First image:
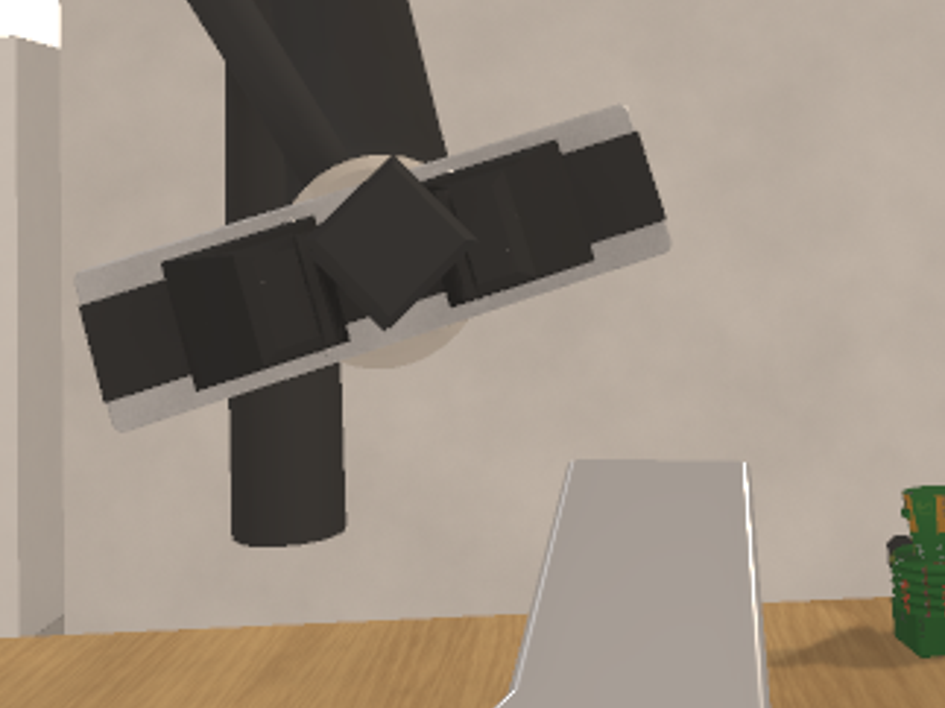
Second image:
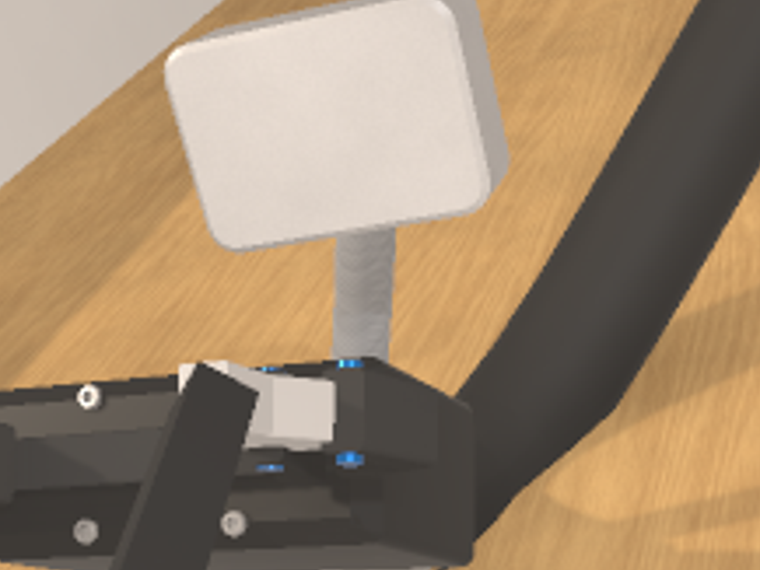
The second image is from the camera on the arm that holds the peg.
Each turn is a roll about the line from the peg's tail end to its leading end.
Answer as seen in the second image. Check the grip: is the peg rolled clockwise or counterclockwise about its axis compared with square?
clockwise

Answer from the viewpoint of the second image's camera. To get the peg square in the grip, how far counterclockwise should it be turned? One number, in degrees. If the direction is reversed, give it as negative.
+27

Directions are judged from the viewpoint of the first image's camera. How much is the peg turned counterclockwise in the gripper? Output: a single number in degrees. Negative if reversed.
+27

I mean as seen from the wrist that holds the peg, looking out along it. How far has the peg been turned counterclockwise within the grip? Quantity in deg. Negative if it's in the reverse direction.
-27
